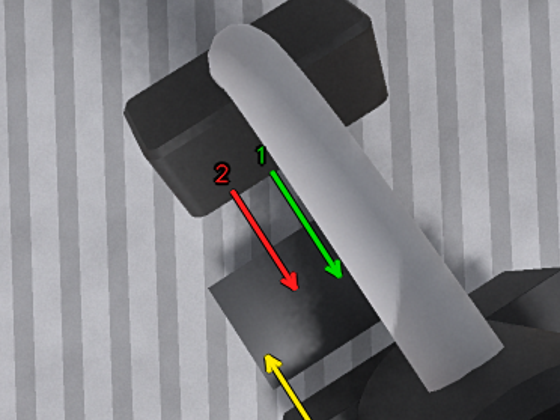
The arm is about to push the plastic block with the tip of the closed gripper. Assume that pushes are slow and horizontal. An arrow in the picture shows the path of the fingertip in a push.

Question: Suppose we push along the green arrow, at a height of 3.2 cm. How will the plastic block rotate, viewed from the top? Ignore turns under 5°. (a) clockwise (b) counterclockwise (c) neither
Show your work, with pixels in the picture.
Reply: The push goes from [272, 172] to [338, 275].
In the picture, it goes mostly down.
The center of mass is at [300, 298].
The push's line passes right of the center of mass.
Pushing down, right of the center of mass, turns it clockwise.
Answer: a
